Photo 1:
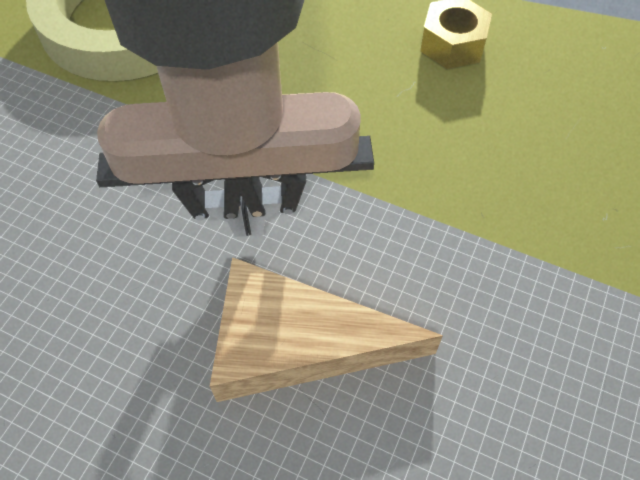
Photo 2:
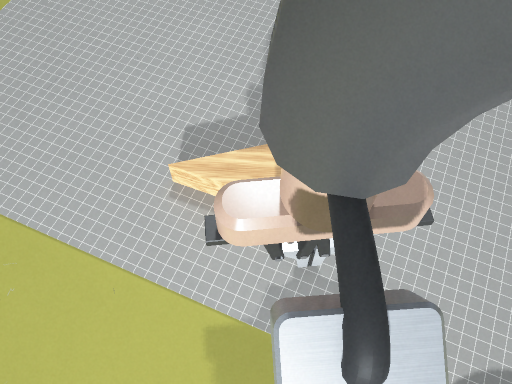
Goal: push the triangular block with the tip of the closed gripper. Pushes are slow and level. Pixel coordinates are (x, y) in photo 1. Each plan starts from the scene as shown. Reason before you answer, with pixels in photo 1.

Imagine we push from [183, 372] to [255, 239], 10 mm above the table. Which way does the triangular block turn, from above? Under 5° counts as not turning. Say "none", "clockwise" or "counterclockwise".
Center of mass: [295, 333]
Looking along the push, its line passes 40 mm left of the center of mass.
Pushing on the left turns it clockwise.
Answer: clockwise

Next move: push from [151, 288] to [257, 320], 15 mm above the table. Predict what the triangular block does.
Center of mass: [295, 333]
Looking along the push, its line passes 1 mm right of the center of mass.
That leaves almost no lever to turn it.
Answer: It slides along with almost no turn.
